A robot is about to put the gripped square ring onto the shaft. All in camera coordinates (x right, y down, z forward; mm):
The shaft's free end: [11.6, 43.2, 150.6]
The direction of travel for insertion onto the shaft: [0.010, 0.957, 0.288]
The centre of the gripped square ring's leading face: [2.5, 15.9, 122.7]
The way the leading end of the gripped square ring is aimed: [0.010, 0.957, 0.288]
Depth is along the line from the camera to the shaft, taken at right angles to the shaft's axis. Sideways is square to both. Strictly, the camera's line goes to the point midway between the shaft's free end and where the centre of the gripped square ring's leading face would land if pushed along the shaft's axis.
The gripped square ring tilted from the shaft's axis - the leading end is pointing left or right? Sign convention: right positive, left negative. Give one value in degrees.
0

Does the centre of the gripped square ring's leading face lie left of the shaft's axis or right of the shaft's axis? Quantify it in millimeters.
Left, 7.8 mm

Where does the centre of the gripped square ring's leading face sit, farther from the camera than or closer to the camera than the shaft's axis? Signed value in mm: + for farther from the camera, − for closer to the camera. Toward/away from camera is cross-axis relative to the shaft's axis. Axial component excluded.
-19.2
